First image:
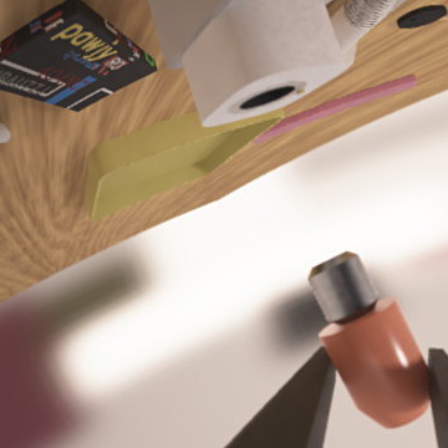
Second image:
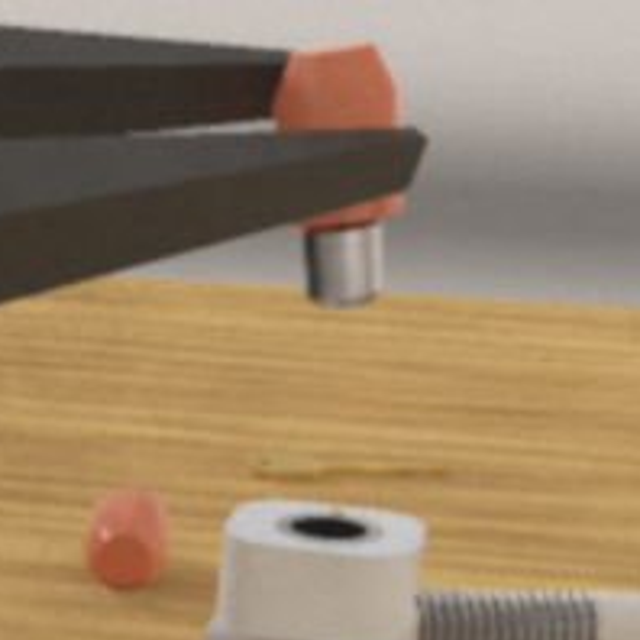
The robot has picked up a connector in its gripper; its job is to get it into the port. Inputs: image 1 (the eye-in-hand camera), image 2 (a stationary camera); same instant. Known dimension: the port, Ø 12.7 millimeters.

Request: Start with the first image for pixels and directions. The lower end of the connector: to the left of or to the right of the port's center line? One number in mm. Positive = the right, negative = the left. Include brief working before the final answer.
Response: Tip at (329, 258), port at (267, 97)
Gap along the axis ≈ 37.6 mm
Pushed straight in, it lands at (270, 94)
Its miss has a component of 4.3 px to the right
Scale that way ≈ 4.77 px/mm
Offset = 4.3 / 4.77 = 0.9 mm
Final answer: 0.9

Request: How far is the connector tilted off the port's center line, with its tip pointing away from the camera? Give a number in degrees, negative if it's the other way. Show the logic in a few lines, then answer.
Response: If it were straight, the connector would be seen about 98° from end-on
It's seen about 91° from end-on
Its back end leans 98 - 91 = 7° nearer to the camera, so its tip points further from the camera
Final answer: 7

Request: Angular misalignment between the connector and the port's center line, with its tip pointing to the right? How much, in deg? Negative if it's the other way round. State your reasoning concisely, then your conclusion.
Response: Tip at (329, 258)
30 mm back along its center line: (388, 379)
If it were straight, that would be at (375, 378)
The difference has a component of 11.3 px to the right
At about 4.35 px/mm, that's 11.3 / 4.35 = 2.6 mm
Its back end leans asin(2.6 / 30) = 5° that way, so its tip points to the left
Final answer: -5

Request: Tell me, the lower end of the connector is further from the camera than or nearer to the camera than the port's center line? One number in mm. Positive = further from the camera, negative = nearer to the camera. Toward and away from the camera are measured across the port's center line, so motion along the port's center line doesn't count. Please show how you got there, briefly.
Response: The first image: tip at (329, 258), port at (267, 97)
The second image: tip at (344, 303), port at (328, 528)
Let g be the gap along the axis, d the offset away from the first image's camera, and s the offset to the right in the first image
s ≈ 0.9 mm
In the first image it looks 36.4 mm out along the axis: 0.98 g + 0.22 d = 36.4
In the second image it looks -1.6 mm across the axis (right is positive): 0.87 d - 0.48 s = -1.6
Solving: g = 37.4 mm, d = -1.3 mm
Final answer: -1.3
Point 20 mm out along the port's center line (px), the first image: (297, 183)
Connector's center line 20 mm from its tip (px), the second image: (339, 176)
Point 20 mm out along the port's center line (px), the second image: (342, 411)
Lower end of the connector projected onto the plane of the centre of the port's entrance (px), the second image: (318, 527)
